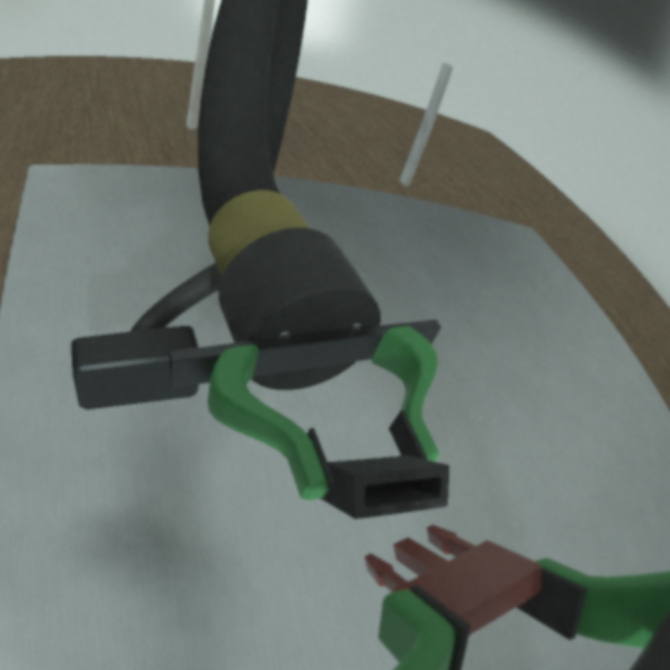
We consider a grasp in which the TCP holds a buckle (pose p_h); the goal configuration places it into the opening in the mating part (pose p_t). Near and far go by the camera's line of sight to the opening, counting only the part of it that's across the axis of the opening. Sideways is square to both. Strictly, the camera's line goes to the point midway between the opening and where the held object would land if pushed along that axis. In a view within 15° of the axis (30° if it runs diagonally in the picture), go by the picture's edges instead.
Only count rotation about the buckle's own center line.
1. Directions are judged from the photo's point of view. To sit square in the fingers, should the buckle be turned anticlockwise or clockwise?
clockwise
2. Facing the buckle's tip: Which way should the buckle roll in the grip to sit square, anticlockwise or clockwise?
anticlockwise
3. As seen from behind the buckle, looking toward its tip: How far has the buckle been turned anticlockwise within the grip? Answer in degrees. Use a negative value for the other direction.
17
